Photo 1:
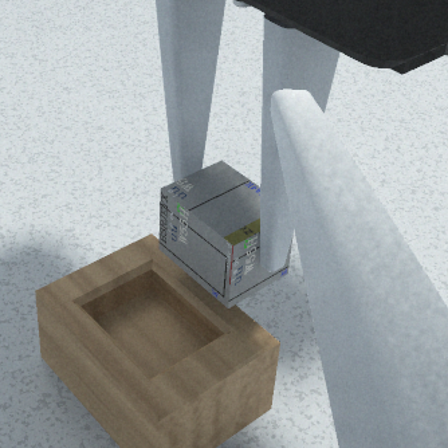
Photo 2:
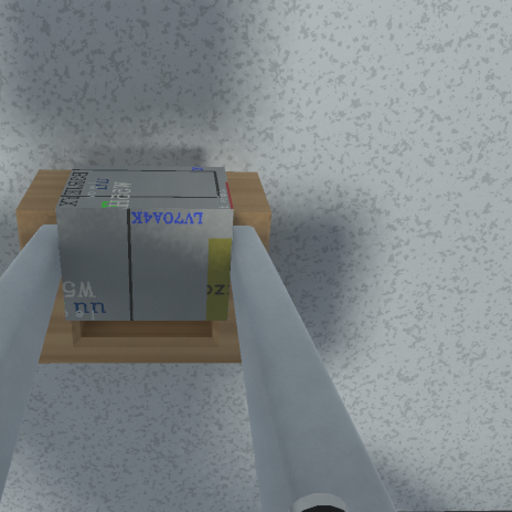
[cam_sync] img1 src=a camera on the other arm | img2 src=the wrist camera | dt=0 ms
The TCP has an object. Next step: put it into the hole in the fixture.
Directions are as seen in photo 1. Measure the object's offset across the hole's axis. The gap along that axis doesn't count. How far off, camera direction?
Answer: 16.7 mm too far from the camera.

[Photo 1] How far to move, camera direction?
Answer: 16.7 mm toward the camera.

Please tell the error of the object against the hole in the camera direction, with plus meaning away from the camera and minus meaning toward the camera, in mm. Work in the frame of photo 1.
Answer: +16.7 mm

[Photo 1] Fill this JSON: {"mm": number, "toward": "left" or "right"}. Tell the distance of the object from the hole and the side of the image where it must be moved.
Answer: {"mm": 21.7, "toward": "left"}

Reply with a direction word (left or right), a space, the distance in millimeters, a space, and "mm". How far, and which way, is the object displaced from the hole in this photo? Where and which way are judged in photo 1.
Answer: right 21.7 mm

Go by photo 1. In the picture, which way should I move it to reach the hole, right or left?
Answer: left
